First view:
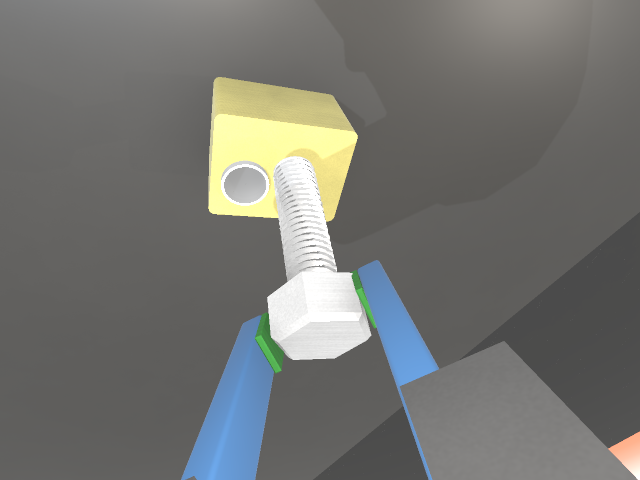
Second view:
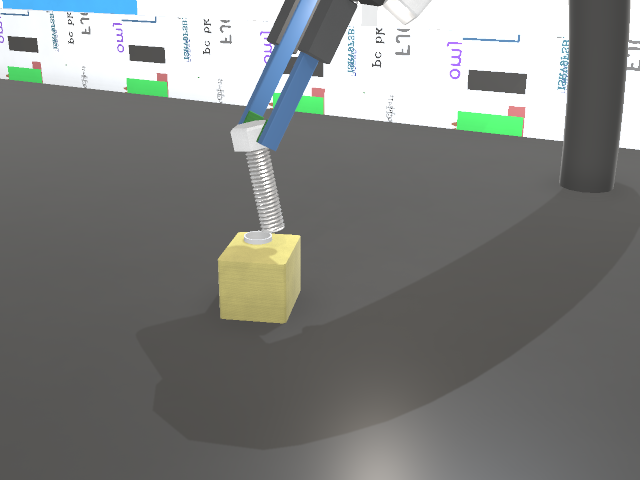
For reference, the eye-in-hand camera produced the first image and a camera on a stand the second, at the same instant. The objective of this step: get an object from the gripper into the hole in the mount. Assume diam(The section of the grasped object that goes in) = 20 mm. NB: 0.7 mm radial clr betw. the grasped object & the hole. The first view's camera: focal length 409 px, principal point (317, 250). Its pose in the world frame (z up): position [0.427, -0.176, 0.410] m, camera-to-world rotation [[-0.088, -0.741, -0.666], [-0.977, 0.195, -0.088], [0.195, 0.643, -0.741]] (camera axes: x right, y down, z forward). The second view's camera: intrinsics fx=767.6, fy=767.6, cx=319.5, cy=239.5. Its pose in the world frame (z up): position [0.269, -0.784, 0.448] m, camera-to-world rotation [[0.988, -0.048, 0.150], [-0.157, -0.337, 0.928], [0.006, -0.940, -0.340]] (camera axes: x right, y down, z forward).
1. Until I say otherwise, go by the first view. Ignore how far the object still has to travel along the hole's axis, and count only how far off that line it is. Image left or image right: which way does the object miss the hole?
Image right
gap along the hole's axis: 13.3 mm
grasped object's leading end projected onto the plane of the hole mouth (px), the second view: (273, 244)
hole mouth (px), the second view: (258, 235)
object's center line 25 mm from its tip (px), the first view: (300, 209)
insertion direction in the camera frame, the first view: [-0.19, -0.64, 0.74]
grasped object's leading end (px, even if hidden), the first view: (293, 171)
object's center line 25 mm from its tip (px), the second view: (267, 200)
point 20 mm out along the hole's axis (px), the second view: (257, 213)
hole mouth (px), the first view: (245, 185)
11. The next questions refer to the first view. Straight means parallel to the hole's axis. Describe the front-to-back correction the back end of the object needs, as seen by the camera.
Leaning toward the camera
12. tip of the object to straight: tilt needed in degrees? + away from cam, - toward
+10°
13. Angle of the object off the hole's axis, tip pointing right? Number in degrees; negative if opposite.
3
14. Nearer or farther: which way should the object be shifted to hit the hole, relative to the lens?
Farther
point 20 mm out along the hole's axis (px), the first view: (248, 208)
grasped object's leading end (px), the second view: (273, 229)
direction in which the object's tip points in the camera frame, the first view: [-0.15, -0.77, 0.62]
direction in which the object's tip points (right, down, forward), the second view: [0.17, 0.93, 0.31]
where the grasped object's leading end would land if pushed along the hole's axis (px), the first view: (289, 158)
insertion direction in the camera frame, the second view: [-0.01, 0.94, 0.34]
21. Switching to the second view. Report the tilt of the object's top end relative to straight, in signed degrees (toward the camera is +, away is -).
-2°
